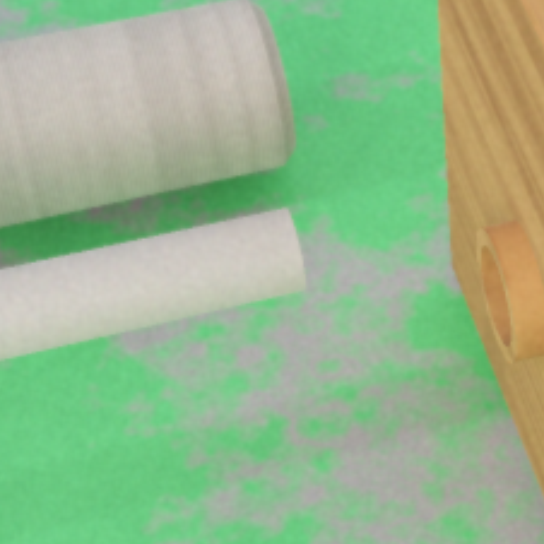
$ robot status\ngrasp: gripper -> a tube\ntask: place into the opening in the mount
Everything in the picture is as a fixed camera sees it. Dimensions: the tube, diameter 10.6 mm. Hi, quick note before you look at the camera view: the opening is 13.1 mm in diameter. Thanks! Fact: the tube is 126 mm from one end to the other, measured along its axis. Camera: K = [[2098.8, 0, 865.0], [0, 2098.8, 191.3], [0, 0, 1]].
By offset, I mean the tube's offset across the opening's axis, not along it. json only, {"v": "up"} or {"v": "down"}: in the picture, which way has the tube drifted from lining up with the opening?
{"v": "up"}

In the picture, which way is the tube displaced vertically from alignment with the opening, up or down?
Up

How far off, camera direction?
10 mm too far from the camera.

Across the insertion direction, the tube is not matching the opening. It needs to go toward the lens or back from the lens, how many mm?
Toward the lens, 10 mm.

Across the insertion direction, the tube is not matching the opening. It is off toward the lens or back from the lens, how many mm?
Back from the lens, 10 mm.
